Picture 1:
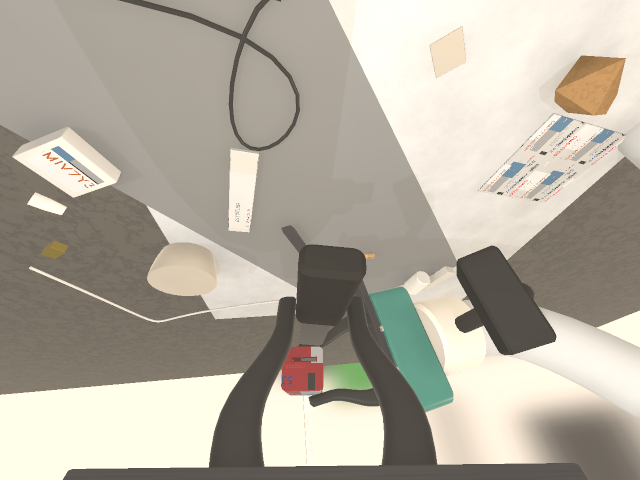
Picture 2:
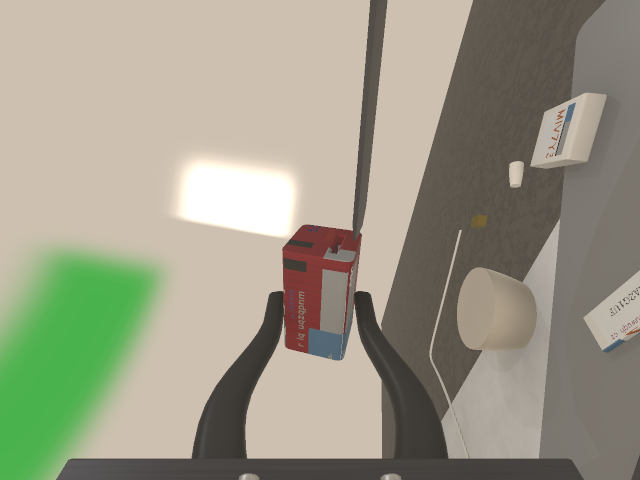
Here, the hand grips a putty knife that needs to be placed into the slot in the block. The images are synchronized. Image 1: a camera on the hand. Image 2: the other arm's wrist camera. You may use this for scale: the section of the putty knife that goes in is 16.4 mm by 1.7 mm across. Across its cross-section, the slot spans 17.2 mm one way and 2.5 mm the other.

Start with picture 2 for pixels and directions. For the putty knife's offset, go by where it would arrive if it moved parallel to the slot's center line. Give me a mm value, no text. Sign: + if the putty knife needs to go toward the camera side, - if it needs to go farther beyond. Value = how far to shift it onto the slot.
-6

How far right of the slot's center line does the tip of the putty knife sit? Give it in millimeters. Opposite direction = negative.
8

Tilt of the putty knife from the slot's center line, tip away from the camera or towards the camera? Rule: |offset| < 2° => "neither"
away

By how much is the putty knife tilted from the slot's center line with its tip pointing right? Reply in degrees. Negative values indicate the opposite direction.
1

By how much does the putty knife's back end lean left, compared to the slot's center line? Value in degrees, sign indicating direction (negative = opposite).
1

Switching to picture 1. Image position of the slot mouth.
[304, 358]

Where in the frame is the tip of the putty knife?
[310, 344]

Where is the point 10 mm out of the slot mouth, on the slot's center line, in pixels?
[303, 356]

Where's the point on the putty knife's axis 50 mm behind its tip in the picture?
[315, 325]

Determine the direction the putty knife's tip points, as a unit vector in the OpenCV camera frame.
[-0.09, 0.53, 0.84]

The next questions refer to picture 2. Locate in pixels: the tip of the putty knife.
[358, 232]

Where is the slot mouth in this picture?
[337, 243]

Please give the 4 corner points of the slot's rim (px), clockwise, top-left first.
[339, 234], [344, 235], [336, 252], [330, 251]

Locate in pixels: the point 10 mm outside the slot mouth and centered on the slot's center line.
[339, 221]

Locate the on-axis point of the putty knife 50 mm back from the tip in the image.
[371, 86]

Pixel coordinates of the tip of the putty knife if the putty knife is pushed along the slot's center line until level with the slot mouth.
[356, 251]

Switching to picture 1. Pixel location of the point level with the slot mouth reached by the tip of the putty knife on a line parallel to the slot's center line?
[310, 346]
